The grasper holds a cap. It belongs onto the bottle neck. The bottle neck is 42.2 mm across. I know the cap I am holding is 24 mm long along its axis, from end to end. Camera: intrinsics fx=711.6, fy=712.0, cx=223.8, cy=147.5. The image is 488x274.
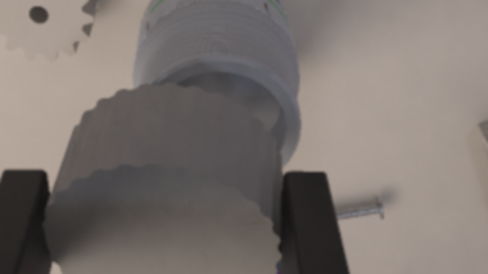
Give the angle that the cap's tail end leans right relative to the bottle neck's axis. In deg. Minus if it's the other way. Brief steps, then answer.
Leading end at (175, 167)
20 mm back along its center line: (163, 236)
If it were straight, that would be at (172, 226)
The difference has a component of 9.5 px left
At about 4.9 px/mm, that's 9.5 / 4.9 = 1.9 mm
Its tail end leans asin(1.9 / 20) = 5° that way, so its leading end points right
Answer: -5
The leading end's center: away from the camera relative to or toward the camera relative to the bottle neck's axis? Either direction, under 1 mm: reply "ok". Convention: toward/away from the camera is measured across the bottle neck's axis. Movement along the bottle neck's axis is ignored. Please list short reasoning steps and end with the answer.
Leading end at (175, 167), bottle neck at (218, 132)
Gap along the axis ≈ 19.3 mm
Pushed straight on, it lands at (177, 121)
Its miss has a component of 10.4 px toward the camera
Scale that way ≈ 3.34 px/mm
Offset = 10.4 / 3.34 = 3.1 mm
Answer: Toward
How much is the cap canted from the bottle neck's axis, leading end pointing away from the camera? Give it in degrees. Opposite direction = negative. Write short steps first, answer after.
If it were straight, the cap would be seen about 37° from end-on
It's seen about 46° from end-on
Its tail end leans 46 - 37 = 9° away from the camera, so its leading end points toward the camera
Answer: -9
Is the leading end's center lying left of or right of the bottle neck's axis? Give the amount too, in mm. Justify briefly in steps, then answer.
Leading end at (175, 167), bottle neck at (218, 132)
Gap along the axis ≈ 19.3 mm
Pushed straight on, it lands at (177, 121)
Its miss has a component of 40.2 px left
Scale that way ≈ 4.0 px/mm
Offset = 40.2 / 4.0 = 10.0 mm
Answer: 10.0 mm left
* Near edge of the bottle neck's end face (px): (219, 60)
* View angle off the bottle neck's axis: 34°
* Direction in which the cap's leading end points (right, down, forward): [0.08, -0.68, 0.73]
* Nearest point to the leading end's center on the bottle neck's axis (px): (219, 178)
